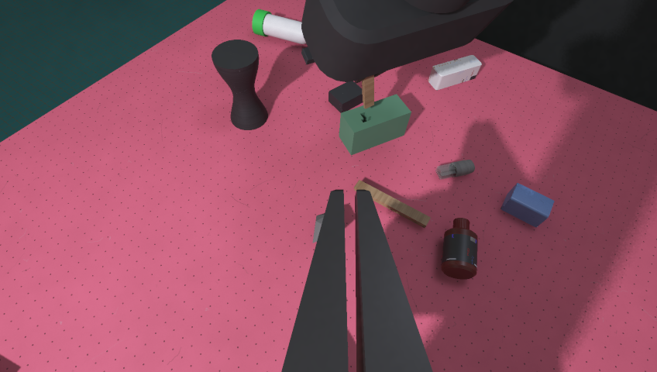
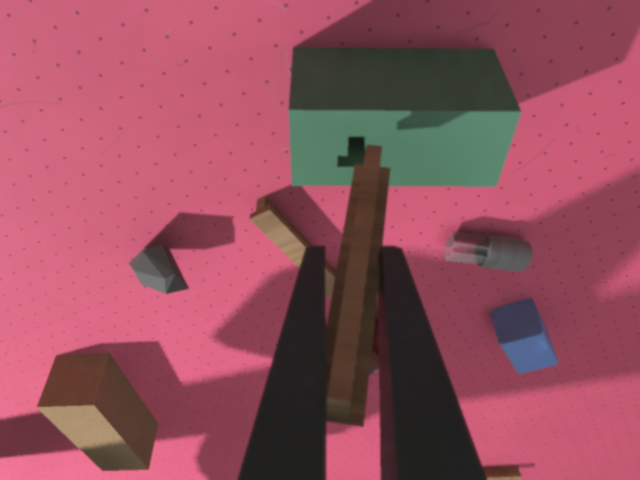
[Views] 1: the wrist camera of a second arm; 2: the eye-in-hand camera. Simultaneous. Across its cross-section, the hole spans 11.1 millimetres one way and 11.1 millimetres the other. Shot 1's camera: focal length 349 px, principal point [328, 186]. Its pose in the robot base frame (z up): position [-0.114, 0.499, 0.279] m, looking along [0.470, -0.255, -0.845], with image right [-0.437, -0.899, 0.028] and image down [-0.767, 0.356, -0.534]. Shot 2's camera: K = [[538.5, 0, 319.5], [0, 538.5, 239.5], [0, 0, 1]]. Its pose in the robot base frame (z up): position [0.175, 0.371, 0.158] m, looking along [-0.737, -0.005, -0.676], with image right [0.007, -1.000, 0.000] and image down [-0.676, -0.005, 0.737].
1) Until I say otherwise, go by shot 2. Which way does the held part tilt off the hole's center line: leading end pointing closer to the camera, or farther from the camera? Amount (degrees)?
farther, 1°
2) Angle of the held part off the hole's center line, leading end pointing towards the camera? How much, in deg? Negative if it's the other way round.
-1
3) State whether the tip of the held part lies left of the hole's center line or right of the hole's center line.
right
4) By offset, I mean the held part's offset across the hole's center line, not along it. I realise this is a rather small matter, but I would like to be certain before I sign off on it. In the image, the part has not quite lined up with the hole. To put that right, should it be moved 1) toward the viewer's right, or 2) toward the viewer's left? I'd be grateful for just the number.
2
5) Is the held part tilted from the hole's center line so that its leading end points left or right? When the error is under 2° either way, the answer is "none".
right
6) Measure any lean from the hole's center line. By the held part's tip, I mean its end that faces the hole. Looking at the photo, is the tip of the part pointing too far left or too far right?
It's pointing too far right.
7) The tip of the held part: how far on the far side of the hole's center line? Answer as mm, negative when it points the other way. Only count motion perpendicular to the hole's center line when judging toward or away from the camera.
-5.2
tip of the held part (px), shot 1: [367, 103]
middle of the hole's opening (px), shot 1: [365, 116]
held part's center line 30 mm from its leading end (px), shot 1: [366, 79]
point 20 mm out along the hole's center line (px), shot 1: [368, 101]
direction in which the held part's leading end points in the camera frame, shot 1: [0.11, 0.48, 0.87]
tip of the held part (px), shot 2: [373, 159]
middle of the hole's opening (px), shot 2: [356, 152]
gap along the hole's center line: 10.6 mm
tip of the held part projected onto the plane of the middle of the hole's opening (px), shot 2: [370, 135]
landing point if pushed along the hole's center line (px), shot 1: [365, 111]
